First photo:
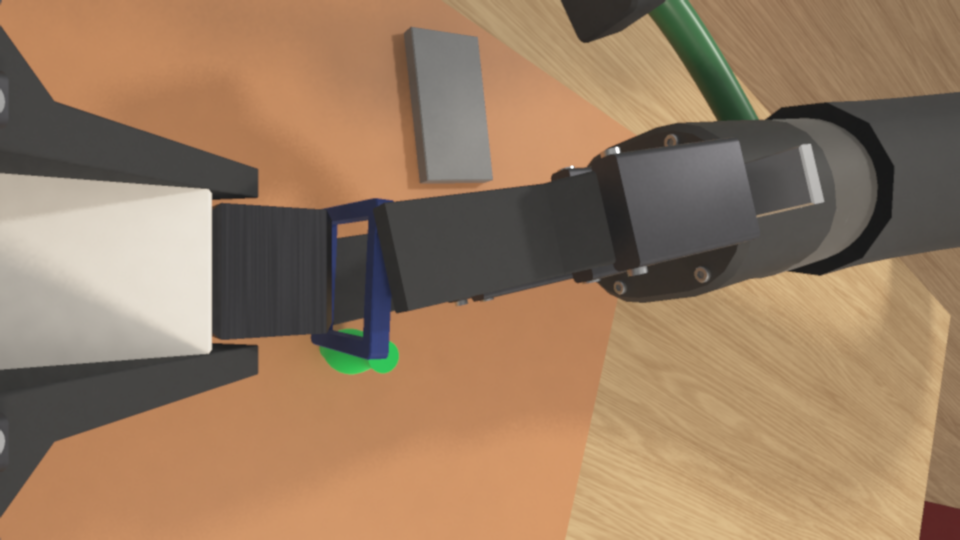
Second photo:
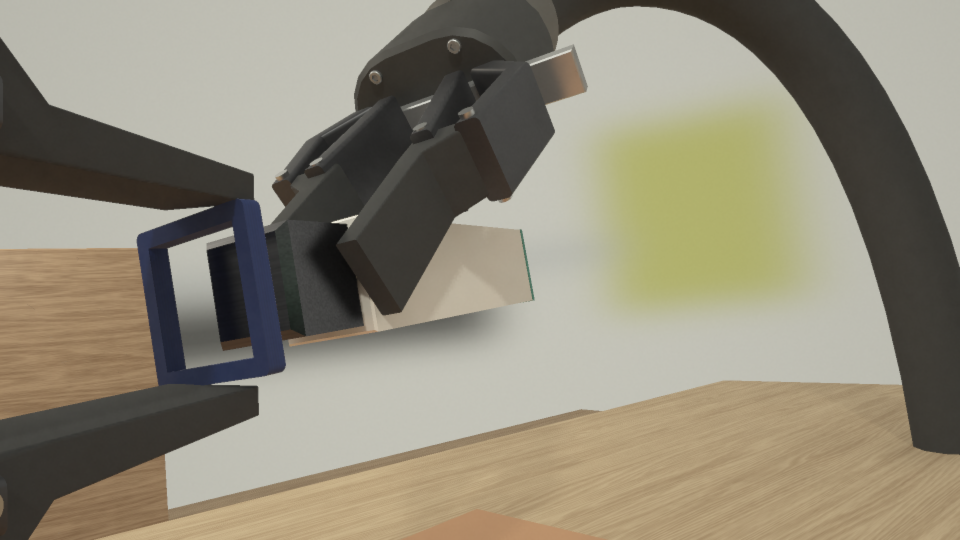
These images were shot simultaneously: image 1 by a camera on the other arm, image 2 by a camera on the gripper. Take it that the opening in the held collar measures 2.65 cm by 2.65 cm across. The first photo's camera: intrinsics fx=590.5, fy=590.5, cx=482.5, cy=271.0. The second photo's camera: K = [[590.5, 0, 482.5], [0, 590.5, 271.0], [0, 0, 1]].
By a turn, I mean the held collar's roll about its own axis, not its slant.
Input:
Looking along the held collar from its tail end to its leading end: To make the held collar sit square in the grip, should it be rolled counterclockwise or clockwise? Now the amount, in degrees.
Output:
Clockwise, 8°
